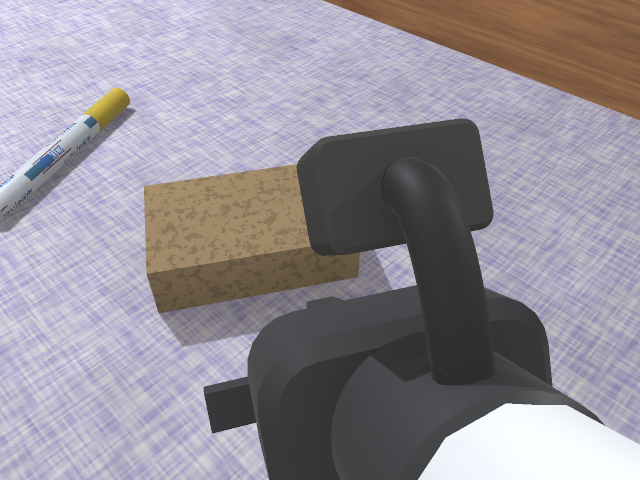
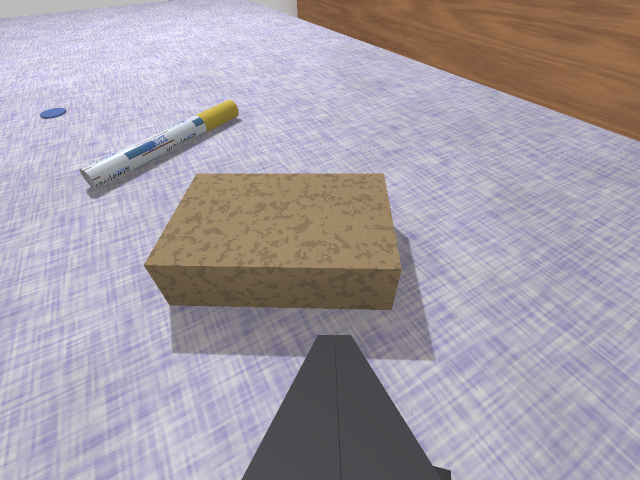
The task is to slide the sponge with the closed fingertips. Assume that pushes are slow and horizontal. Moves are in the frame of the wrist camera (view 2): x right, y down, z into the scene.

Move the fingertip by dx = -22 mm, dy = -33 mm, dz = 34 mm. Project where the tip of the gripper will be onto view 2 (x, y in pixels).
(288, 260)

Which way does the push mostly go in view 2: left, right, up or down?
up

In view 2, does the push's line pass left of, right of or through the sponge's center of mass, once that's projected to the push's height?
Through it

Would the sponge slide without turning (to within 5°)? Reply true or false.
true
